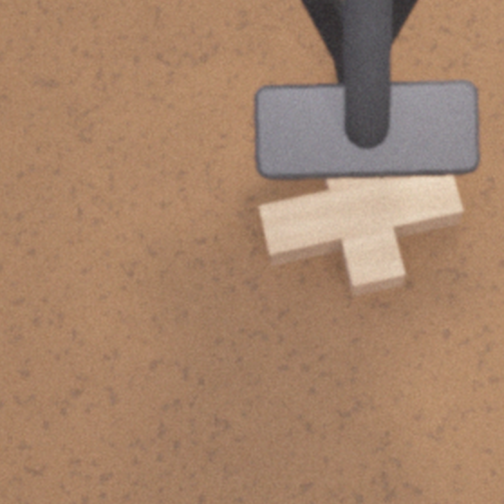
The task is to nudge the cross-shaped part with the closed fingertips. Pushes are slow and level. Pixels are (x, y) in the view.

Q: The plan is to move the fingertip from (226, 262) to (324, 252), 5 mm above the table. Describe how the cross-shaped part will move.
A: It slides, and turns counterclockwise by about 10° (seen from above).
